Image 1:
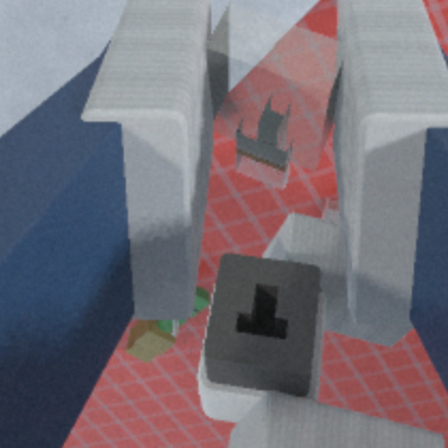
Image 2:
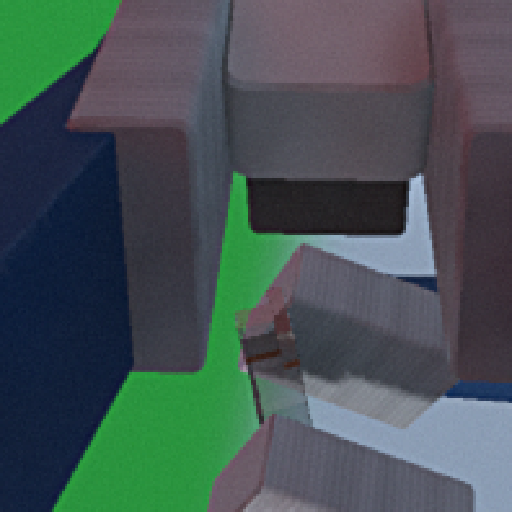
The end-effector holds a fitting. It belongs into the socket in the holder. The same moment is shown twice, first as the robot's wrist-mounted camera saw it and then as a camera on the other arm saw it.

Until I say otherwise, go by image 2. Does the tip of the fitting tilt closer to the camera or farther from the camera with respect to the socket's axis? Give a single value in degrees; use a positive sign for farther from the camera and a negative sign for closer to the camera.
3
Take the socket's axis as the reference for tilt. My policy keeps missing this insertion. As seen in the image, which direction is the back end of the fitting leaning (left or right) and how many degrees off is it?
Right, 6 degrees
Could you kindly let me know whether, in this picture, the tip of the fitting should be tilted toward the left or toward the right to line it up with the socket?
The tip should be tilted toward the right.
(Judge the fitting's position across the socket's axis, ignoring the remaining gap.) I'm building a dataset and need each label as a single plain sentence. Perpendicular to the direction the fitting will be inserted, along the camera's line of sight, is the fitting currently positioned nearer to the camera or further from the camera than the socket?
It is positioned further from the camera.
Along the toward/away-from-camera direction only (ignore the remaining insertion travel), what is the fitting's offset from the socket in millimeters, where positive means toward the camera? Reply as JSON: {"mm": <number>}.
{"mm": -1.0}
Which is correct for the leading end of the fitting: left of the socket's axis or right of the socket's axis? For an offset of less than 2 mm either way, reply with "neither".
left
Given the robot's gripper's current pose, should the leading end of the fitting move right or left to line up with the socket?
right
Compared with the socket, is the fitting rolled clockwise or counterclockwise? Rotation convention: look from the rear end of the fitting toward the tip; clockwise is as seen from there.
clockwise
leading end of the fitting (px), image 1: (268, 160)
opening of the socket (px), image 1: (264, 309)
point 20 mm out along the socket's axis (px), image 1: (263, 251)
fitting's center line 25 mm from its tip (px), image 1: (275, 67)
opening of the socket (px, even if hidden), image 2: (327, 170)
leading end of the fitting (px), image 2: (261, 314)
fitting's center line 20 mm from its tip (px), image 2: (281, 399)
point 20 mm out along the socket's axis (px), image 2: (327, 275)
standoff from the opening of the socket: 0.0298 m
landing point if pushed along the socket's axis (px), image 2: (252, 165)
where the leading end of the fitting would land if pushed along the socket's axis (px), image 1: (268, 257)
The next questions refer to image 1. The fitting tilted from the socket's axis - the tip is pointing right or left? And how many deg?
left, 2°
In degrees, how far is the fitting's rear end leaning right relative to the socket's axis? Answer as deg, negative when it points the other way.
2
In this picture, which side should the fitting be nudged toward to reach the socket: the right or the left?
It should be nudged toward the left.
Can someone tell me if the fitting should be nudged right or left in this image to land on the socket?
It should be nudged left.
